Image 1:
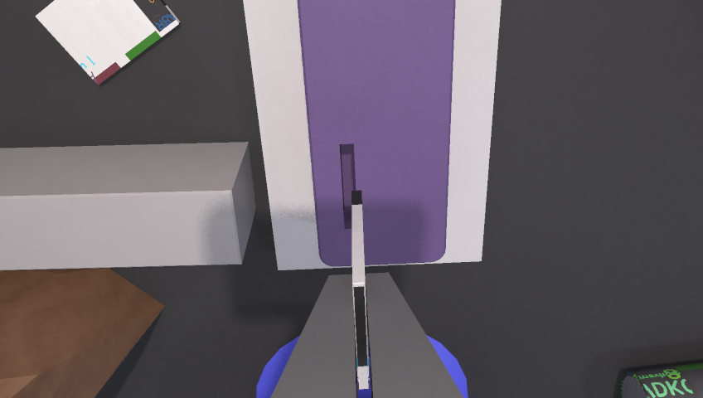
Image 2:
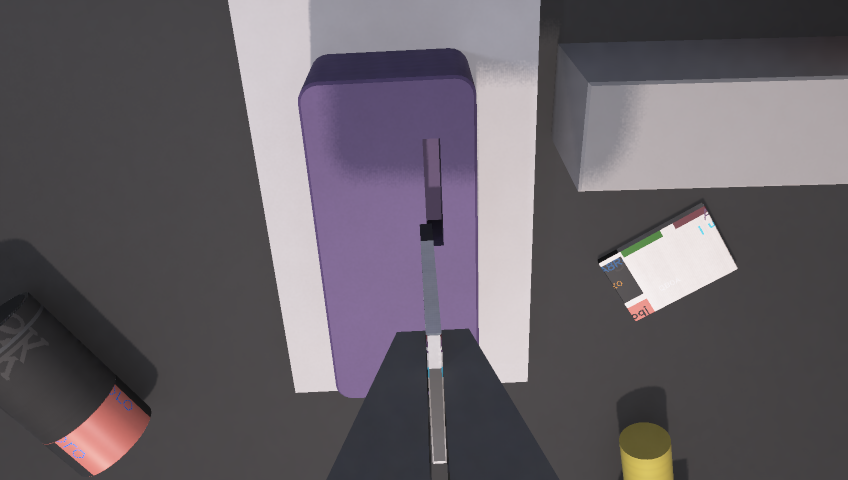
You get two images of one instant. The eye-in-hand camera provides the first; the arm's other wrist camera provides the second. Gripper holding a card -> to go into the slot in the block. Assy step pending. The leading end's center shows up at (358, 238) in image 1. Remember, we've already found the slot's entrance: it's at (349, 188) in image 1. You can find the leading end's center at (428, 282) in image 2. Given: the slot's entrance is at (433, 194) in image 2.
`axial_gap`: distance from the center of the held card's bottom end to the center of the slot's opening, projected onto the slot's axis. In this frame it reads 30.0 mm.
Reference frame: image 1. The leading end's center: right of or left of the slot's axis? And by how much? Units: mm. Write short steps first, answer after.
Leading end at (358, 238), slot at (349, 188)
Gap along the axis ≈ 30.0 mm
Pushed straight in, it lands at (355, 176)
Its miss has a component of 7.4 px right
Scale that way ≈ 3.77 px/mm
Offset = 7.4 / 3.77 = 2.0 mm
So: 2.0 mm right

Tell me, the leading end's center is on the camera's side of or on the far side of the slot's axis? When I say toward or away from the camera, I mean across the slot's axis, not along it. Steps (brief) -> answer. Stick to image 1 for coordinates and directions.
Image 1: leading end at (358, 238), slot at (349, 188)
Image 2: leading end at (428, 282), slot at (433, 194)
Let g be the gap along the axis, d the offset away from image 1's camera, and s the offset to the right in image 1
s ≈ 2.0 mm
In image 1 it looks 11.0 mm out along the axis: 0.47 g + 0.88 d - 0.01 s = 11.0
In image 2 it looks 15.7 mm out along the axis: 0.43 g - 0.9 d - 0.04 s = 15.7
Solving: g = 29.7 mm, d = -3.3 mm
So: Camera's side

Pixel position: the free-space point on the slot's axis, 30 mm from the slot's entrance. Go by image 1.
(350, 251)

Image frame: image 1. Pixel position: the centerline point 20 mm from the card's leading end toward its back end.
(360, 295)

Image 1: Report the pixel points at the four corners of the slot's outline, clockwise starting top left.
(339, 144), (353, 143), (357, 228), (344, 229)

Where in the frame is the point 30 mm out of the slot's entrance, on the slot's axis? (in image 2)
(438, 265)

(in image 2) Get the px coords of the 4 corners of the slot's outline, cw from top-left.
(422, 139), (440, 138), (443, 245), (427, 246)

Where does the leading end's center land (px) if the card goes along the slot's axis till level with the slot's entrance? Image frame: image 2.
(425, 208)
